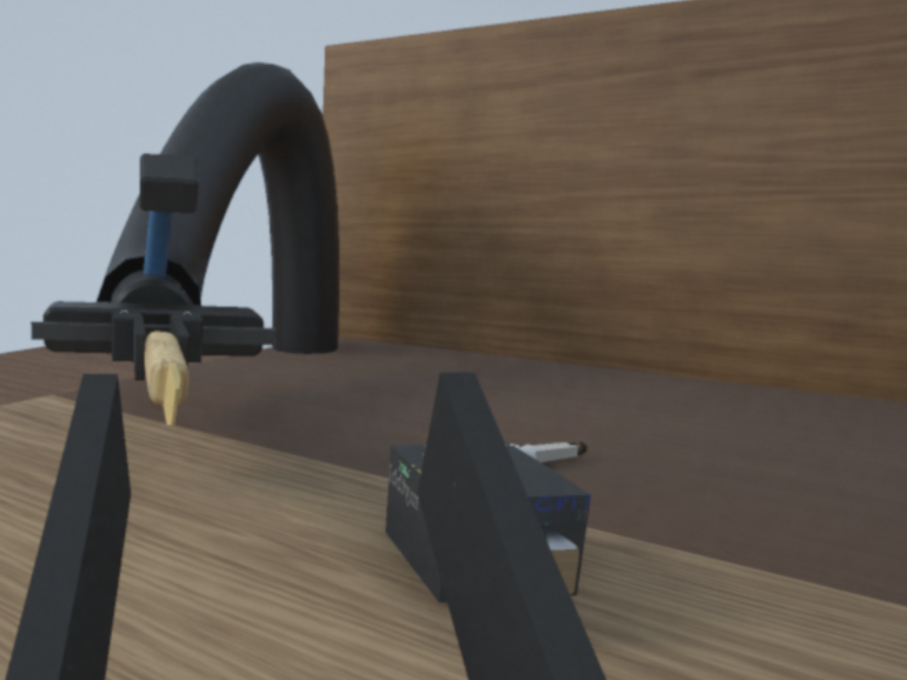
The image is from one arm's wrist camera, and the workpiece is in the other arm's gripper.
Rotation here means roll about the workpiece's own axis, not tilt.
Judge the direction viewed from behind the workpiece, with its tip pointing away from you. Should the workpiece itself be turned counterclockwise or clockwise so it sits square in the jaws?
Clockwise
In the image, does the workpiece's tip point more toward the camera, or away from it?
Toward
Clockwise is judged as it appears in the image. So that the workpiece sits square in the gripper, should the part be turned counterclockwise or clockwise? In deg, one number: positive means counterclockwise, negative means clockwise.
6
